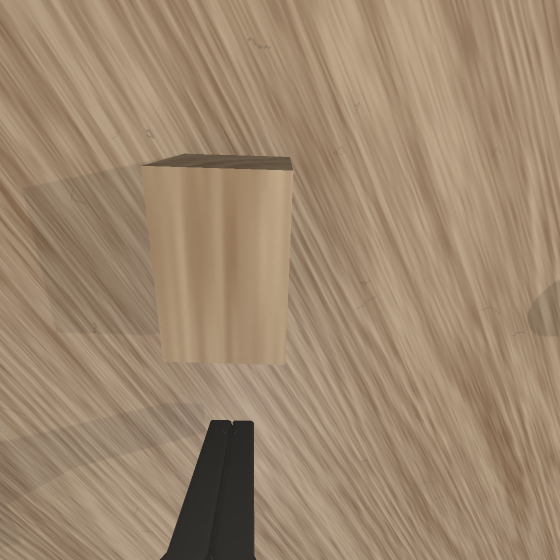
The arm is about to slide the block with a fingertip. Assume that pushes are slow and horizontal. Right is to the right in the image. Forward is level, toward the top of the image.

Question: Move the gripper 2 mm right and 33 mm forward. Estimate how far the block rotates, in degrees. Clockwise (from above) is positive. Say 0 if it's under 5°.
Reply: 0

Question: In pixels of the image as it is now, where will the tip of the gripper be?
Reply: (235, 311)

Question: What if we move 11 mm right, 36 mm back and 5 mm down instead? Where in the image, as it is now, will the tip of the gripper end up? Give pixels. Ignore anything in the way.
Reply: (278, 519)
